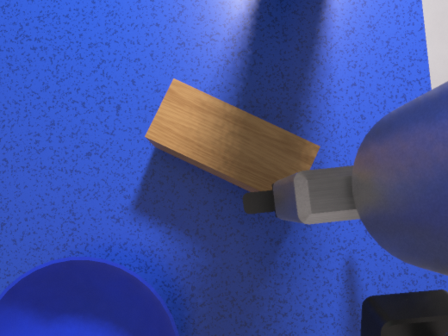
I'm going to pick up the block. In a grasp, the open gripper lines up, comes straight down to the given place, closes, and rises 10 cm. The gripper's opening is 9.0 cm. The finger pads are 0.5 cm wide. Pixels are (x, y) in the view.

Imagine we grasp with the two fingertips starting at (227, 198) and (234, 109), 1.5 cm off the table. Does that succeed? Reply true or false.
true
